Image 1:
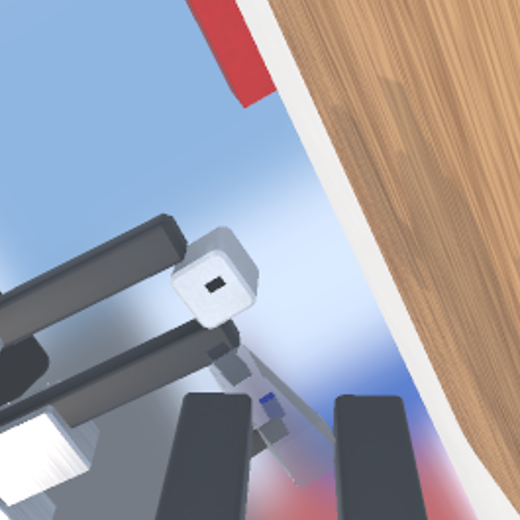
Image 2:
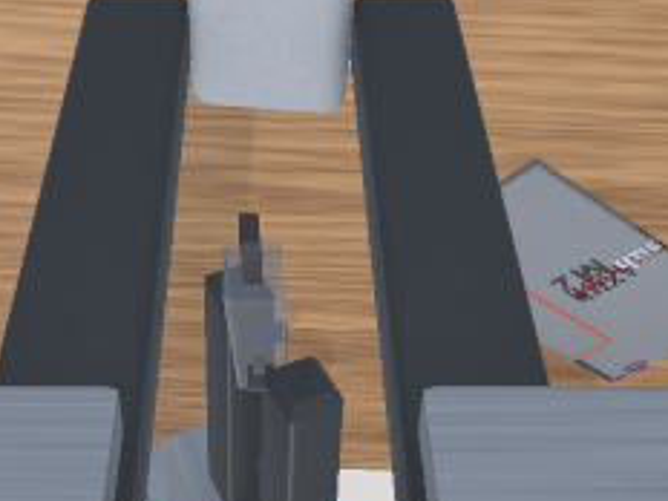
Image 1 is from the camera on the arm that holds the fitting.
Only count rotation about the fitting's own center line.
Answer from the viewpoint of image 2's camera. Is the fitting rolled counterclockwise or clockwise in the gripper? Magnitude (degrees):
28° clockwise

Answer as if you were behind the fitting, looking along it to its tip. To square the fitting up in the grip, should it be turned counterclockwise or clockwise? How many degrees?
28° clockwise

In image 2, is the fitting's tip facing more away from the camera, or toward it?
toward

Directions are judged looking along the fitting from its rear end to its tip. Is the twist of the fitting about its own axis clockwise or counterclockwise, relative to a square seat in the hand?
counterclockwise
